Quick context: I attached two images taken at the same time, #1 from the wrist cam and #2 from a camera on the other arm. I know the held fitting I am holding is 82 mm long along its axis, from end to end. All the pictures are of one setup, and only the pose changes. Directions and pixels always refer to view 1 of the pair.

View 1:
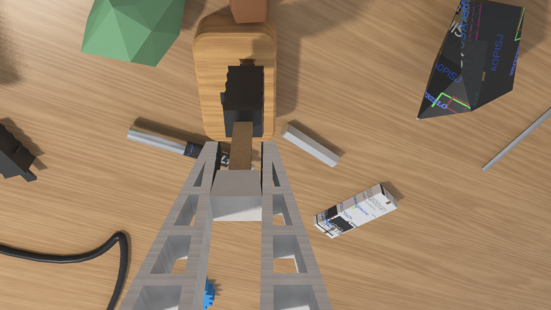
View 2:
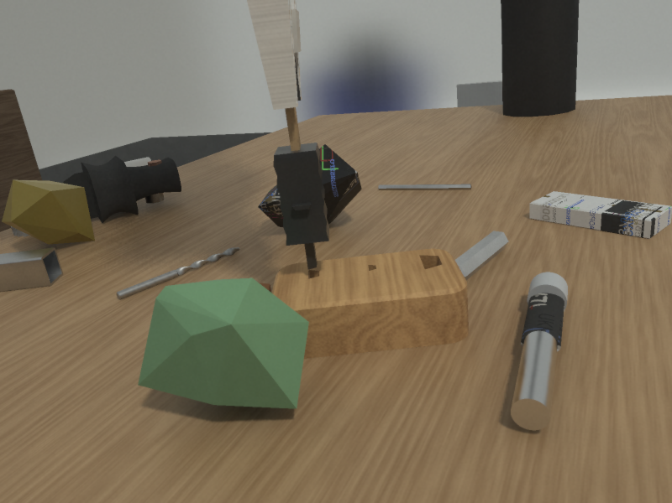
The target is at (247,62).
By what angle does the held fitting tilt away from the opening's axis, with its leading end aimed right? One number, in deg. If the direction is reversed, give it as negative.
0
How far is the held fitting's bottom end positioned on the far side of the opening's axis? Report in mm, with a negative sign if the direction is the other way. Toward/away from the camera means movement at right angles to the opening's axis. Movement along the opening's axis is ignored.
0
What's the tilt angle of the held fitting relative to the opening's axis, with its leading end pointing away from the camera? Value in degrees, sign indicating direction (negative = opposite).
0
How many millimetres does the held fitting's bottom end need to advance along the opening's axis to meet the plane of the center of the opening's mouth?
3 mm

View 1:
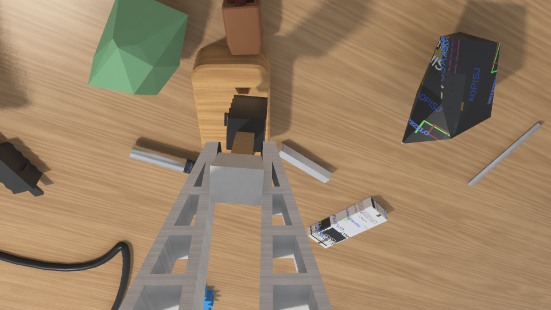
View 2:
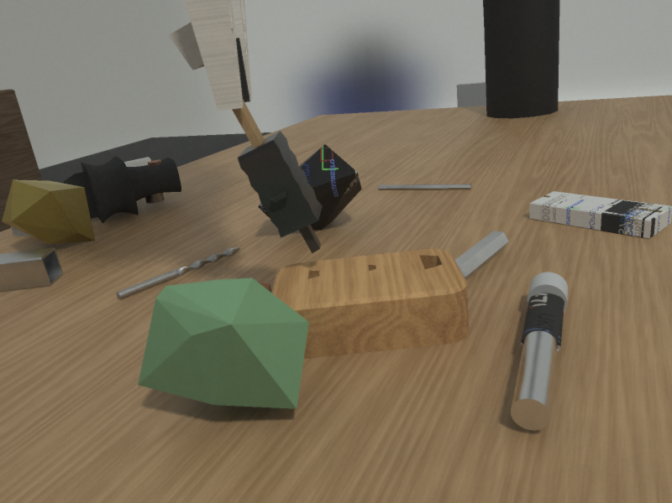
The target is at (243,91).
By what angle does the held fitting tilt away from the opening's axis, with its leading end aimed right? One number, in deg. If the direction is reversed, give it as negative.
2
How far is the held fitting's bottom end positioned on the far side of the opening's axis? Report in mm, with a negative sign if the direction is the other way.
2
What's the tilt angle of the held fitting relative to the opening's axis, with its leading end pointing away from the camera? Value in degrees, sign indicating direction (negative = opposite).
20
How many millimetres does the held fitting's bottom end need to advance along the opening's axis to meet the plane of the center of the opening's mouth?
8 mm

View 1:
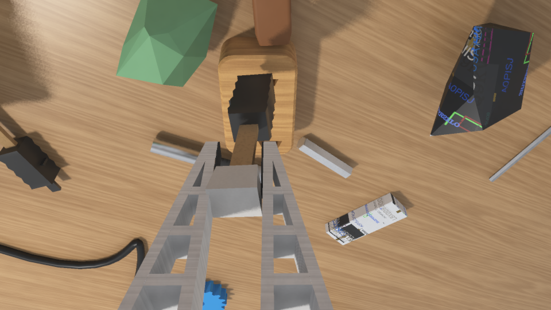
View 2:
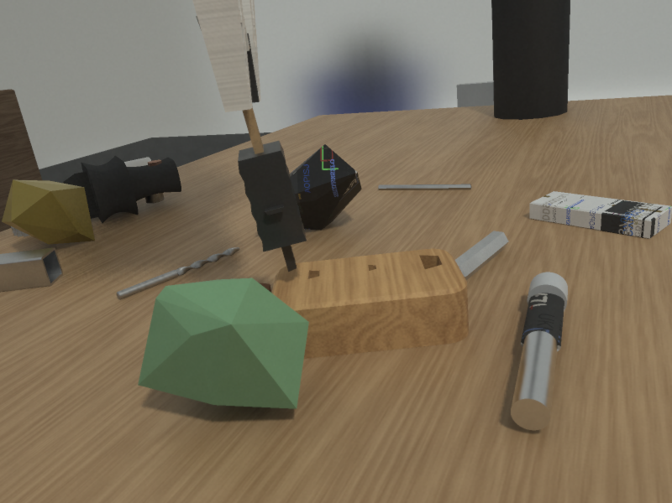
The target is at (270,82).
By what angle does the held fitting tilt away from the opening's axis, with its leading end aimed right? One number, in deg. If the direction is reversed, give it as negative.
4
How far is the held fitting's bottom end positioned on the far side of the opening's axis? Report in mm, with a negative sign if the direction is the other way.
-6
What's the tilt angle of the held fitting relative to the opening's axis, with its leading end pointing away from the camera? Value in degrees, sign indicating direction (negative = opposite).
6
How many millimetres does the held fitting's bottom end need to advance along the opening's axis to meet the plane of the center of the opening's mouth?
6 mm
